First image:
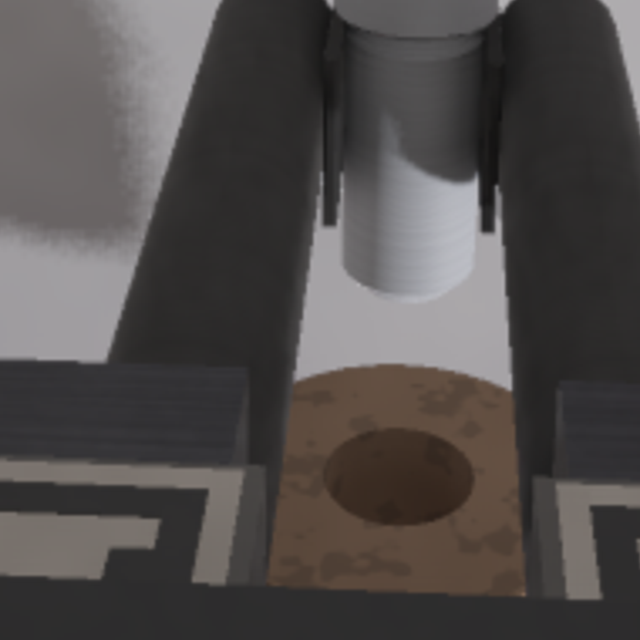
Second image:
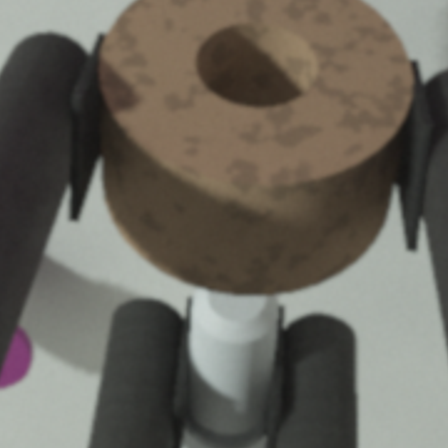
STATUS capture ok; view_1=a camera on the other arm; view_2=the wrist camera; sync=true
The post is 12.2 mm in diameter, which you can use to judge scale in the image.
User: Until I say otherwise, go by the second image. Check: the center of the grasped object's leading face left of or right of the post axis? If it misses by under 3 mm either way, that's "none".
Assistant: none
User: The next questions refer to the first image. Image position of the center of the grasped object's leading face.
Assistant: (398,474)
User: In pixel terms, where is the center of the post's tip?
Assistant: (406,278)
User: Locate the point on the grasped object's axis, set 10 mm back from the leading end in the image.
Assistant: (395,562)
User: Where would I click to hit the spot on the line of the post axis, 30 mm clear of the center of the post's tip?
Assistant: (397,555)
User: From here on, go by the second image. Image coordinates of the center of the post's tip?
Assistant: (236,296)
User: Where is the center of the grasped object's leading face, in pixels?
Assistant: (247,174)
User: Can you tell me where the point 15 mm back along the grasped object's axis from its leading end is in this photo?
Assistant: (254,92)
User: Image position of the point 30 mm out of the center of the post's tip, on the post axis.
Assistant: (248,147)
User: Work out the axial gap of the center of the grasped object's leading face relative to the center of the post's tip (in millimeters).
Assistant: 22.6 mm
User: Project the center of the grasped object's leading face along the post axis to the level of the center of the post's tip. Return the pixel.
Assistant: (238,283)
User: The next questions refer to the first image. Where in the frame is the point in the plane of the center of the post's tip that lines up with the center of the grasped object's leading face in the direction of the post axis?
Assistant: (406,266)
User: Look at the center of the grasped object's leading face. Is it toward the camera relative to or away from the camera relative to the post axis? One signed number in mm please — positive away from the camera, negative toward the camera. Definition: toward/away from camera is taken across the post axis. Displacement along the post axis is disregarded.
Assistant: 2.1
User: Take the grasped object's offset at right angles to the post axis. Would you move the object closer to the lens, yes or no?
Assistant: Yes
